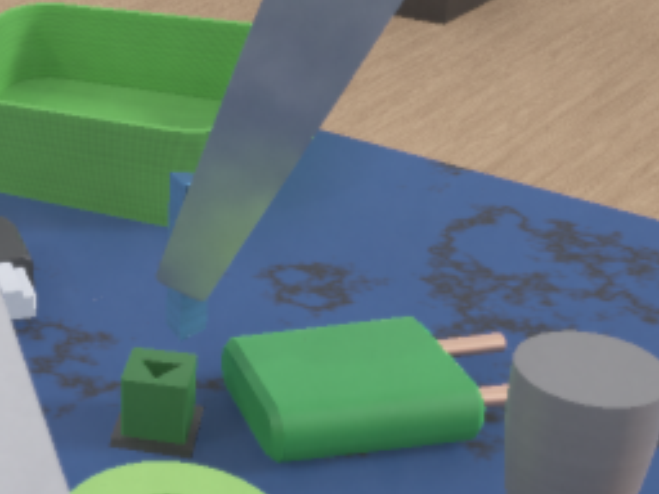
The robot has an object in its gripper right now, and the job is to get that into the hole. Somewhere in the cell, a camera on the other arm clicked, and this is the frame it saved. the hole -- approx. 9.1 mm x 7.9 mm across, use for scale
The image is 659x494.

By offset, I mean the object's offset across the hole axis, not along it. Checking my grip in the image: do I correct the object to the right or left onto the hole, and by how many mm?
Left, 5 mm
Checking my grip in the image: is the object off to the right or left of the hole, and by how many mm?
Right, 5 mm
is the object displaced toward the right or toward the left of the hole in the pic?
toward the right
